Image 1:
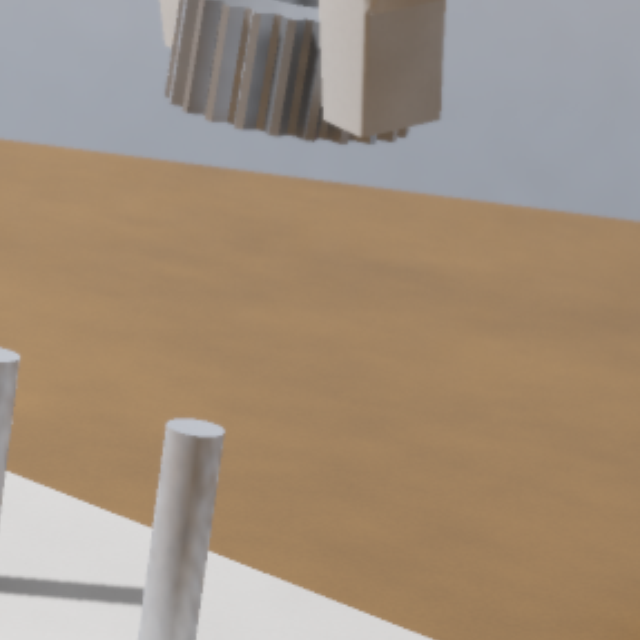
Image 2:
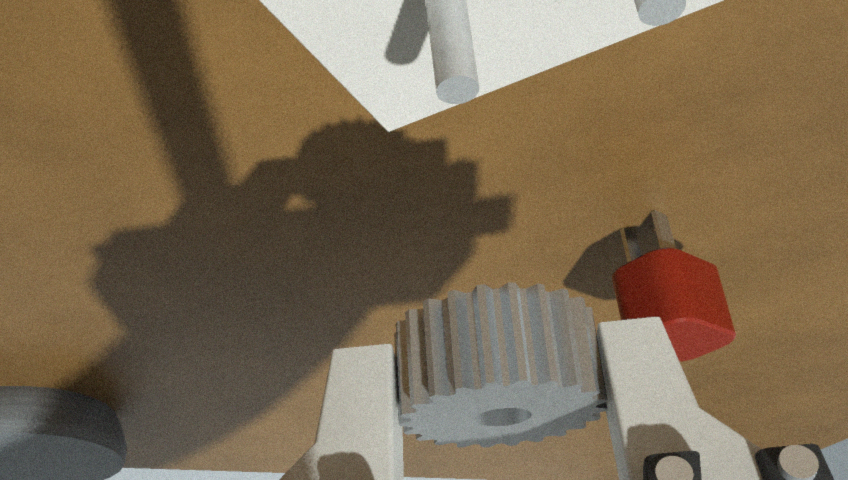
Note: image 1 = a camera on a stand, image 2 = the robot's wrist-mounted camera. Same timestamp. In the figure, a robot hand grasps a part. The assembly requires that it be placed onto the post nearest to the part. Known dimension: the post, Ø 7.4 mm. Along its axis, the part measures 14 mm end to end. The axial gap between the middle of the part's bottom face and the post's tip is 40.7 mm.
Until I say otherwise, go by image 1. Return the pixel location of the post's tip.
(195, 427)
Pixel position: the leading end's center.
(286, 113)
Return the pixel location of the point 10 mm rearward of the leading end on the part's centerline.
(299, 34)
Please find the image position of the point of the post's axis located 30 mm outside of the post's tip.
(227, 197)
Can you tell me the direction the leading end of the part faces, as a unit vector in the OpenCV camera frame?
[-0.13, 0.96, 0.24]
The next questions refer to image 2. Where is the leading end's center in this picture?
(493, 326)
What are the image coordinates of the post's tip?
(457, 90)
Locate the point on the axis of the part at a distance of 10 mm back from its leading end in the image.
(499, 389)
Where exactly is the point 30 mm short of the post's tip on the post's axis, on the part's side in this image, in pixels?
(478, 244)
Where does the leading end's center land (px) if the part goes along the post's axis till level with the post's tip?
(464, 115)
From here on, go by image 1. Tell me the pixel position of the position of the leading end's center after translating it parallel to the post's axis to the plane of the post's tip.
(242, 425)
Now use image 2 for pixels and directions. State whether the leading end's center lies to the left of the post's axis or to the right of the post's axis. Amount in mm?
0.5 mm right
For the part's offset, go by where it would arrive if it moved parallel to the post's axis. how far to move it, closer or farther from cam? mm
closer, 7.1 mm
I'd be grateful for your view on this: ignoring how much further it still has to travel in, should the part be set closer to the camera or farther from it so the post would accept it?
closer
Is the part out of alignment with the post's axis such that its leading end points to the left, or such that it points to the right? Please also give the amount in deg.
2 deg right
